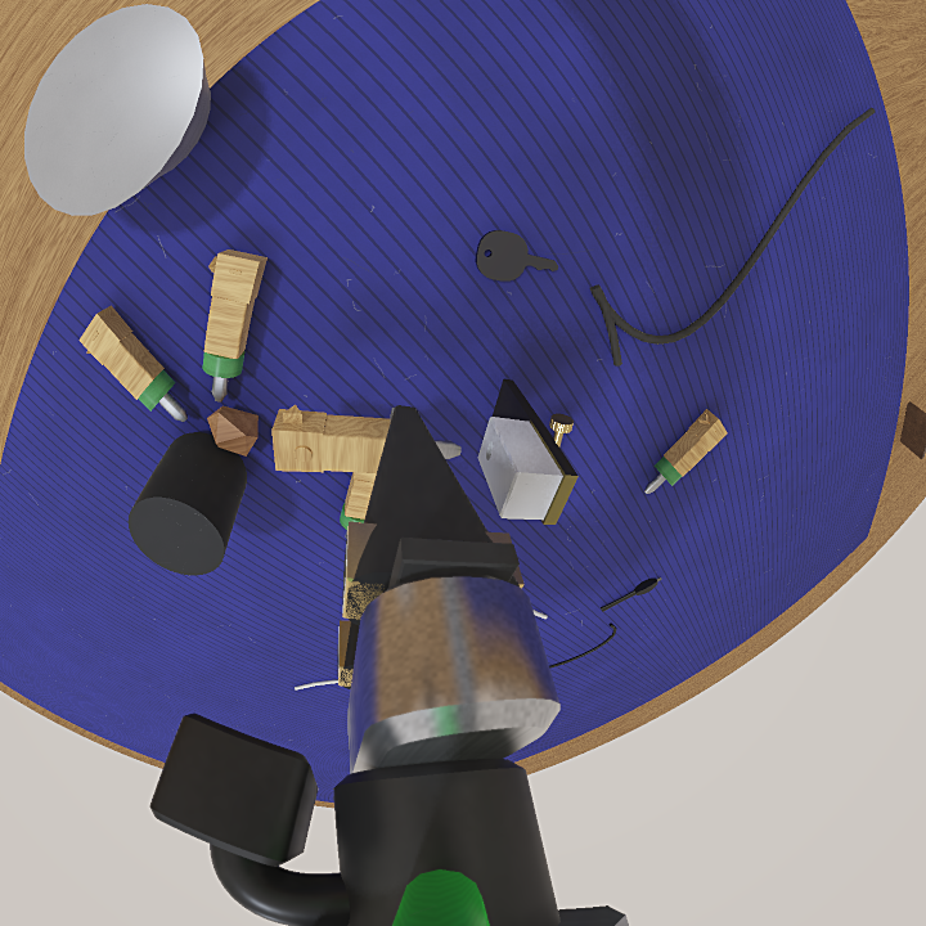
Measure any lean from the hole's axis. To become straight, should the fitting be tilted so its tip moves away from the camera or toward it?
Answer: It should be tilted so its tip moves away from the camera.
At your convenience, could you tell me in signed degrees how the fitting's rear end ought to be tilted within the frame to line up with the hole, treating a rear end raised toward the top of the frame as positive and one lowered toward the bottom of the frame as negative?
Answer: +2°
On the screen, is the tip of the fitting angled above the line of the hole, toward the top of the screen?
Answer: Yes
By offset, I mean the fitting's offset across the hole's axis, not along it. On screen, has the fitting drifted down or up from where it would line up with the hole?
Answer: Down
